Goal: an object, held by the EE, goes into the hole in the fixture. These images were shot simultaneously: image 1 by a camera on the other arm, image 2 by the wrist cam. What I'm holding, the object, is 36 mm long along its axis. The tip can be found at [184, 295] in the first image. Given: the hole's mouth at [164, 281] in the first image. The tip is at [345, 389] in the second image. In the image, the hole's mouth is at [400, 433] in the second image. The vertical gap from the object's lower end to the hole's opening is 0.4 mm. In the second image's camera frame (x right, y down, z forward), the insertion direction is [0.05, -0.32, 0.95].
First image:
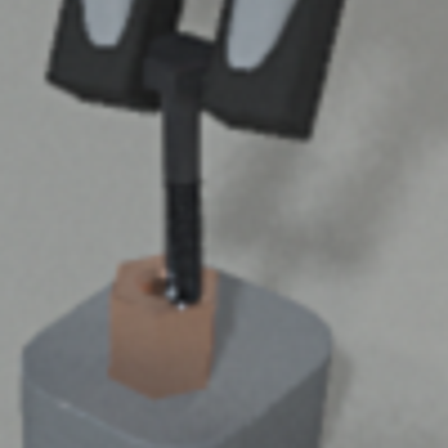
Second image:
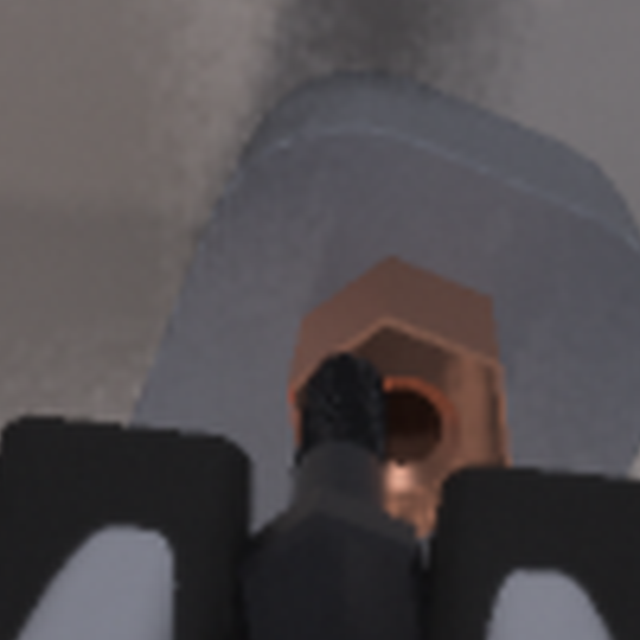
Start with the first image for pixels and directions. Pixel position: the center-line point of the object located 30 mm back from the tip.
[181, 92]
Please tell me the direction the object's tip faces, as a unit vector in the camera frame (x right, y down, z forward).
[0.10, 0.71, 0.70]
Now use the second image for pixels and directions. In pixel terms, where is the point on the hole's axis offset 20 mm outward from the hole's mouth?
[396, 580]
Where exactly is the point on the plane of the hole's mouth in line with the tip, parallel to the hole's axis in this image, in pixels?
[345, 387]
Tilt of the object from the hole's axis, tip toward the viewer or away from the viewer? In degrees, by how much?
Away, 5.6°
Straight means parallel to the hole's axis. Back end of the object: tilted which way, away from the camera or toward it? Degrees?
Toward the camera, 5.6°
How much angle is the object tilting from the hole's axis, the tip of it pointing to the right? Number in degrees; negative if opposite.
-1.2
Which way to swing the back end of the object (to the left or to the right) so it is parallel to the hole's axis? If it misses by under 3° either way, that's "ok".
ok
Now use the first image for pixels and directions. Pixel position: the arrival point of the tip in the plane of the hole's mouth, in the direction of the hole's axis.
[184, 298]
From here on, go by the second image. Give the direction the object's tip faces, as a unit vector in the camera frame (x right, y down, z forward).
[0.03, -0.22, 0.97]
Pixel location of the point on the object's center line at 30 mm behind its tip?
[334, 566]
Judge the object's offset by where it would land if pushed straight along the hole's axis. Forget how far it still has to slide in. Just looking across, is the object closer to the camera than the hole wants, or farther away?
closer
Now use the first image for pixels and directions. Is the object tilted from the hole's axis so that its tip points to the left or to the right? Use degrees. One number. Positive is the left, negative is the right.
-2.8
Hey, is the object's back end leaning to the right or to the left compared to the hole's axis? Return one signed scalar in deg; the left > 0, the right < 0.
+2.8
